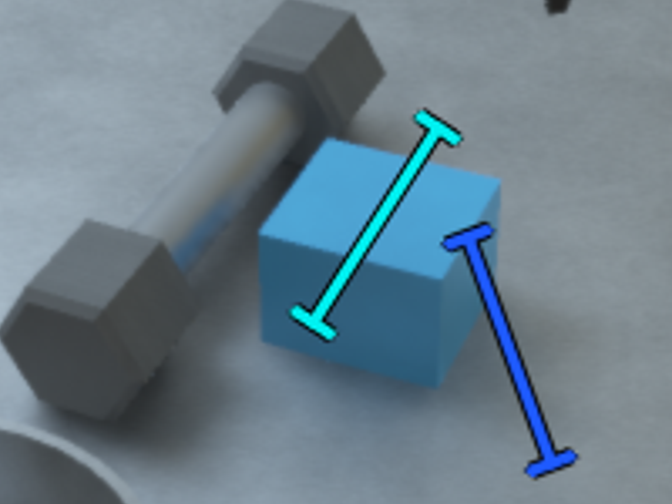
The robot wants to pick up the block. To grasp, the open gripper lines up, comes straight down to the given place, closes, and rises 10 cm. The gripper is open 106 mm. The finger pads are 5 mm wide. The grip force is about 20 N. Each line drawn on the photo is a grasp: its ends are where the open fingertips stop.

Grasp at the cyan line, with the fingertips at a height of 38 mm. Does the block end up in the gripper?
Yes
